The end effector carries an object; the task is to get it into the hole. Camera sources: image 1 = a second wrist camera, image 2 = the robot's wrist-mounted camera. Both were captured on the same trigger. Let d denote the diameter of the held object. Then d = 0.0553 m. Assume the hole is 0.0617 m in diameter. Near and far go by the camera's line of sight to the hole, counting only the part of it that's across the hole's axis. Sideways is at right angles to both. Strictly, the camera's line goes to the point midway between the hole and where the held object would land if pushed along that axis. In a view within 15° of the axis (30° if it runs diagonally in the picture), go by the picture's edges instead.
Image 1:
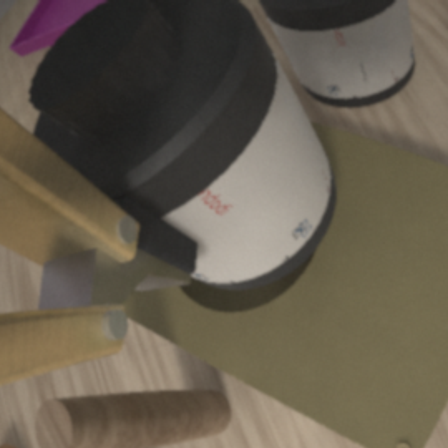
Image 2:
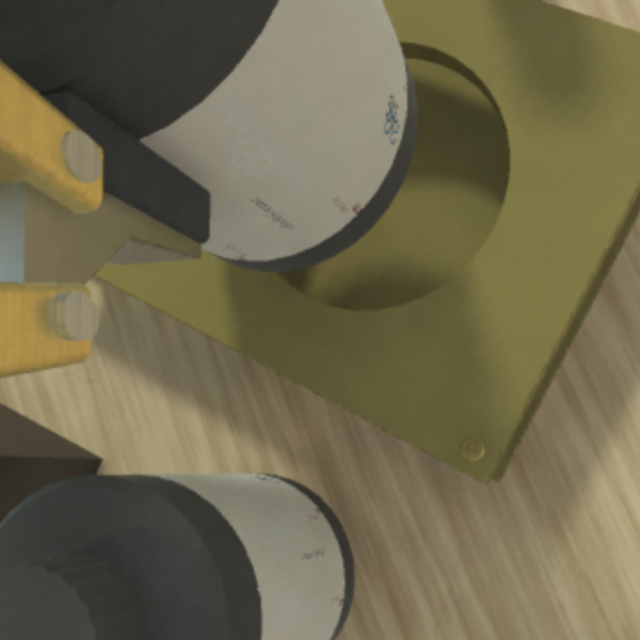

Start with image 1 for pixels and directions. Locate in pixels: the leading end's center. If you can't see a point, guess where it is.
(251, 207)

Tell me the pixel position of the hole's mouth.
(239, 229)

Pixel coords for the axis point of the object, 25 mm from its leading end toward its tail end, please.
(215, 170)

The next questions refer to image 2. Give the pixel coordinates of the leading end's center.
(286, 138)

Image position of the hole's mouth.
(372, 175)

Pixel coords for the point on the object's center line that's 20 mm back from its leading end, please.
(235, 82)

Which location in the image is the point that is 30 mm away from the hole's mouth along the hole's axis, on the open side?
(320, 97)

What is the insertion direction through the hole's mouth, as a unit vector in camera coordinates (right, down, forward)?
[0.24, 0.06, 0.97]

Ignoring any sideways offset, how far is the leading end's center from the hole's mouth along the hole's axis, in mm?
17.4 mm

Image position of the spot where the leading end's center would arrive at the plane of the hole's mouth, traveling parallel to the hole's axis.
(320, 177)

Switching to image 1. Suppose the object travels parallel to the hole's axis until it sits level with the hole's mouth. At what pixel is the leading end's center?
(271, 226)

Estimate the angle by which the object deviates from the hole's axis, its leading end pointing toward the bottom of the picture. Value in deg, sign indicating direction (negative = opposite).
1

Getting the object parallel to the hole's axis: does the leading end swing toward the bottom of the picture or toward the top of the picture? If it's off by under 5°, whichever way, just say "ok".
ok

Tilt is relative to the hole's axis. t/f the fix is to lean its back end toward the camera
true

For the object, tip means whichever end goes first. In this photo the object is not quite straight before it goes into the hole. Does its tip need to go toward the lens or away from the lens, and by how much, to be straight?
Away from the lens, 2°

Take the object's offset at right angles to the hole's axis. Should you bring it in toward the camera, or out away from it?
Out away from it

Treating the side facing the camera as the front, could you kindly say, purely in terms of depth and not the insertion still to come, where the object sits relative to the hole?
In front of it
